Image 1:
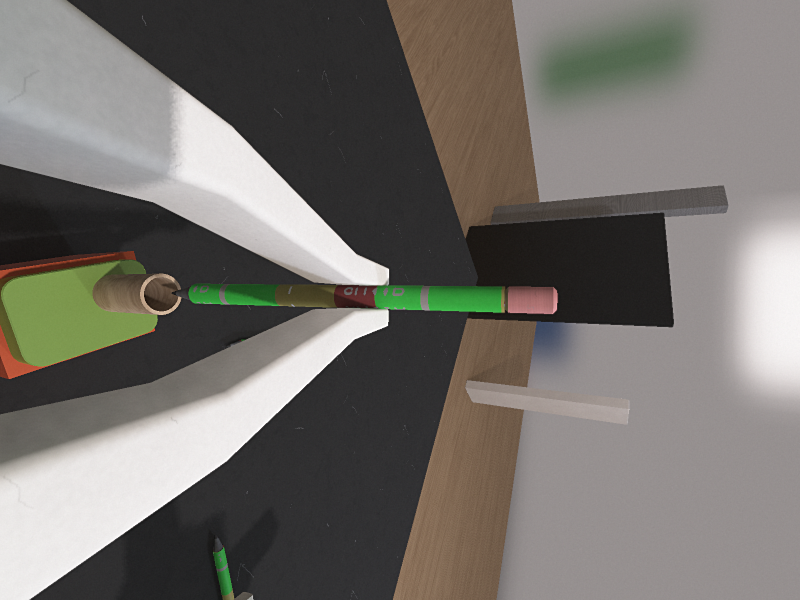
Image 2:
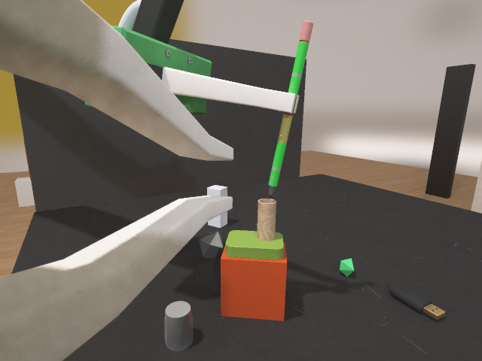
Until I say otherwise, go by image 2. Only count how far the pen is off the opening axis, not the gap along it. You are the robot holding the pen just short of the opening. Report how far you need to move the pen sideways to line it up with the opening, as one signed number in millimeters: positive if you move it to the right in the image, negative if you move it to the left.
-2 mm
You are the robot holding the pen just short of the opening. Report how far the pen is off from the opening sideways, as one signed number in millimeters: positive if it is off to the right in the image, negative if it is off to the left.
+2 mm
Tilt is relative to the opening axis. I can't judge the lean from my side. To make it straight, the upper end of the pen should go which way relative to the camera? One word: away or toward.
away
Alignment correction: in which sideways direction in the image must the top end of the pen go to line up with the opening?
Left
